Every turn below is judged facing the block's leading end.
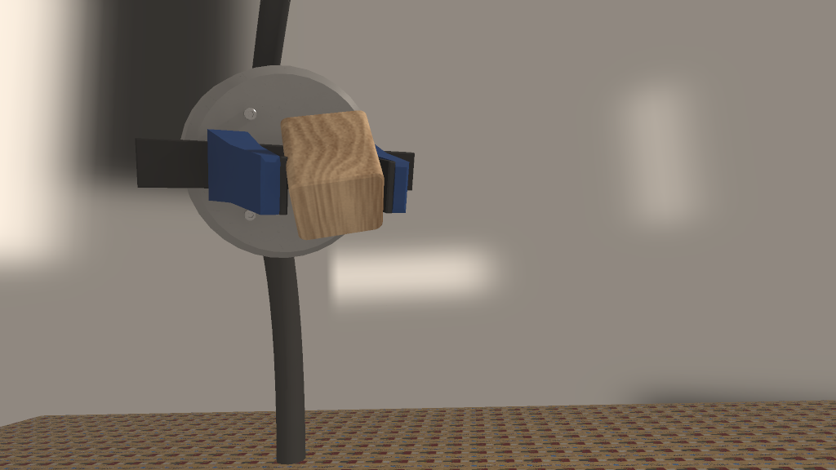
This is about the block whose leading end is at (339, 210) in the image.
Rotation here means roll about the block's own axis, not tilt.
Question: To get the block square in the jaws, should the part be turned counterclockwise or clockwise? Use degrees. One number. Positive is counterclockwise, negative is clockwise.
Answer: -17

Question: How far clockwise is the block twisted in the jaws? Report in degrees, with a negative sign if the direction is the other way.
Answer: -17

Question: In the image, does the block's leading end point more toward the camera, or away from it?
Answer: Toward
